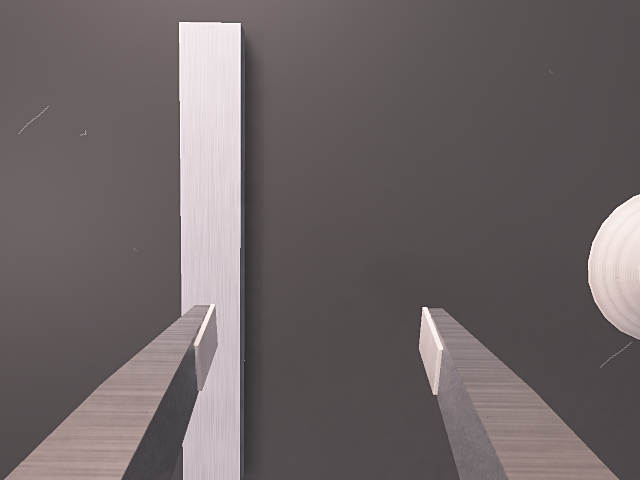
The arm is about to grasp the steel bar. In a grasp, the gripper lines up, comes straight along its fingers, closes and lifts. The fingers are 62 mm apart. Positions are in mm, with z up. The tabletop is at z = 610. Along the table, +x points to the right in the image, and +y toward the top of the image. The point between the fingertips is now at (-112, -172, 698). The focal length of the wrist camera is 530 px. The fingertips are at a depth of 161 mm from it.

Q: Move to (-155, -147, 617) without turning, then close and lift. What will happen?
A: It's held firmly, and lifts cleanly.

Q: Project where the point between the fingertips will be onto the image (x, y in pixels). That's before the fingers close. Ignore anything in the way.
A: (226, 226)

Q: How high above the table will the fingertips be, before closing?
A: 7 mm
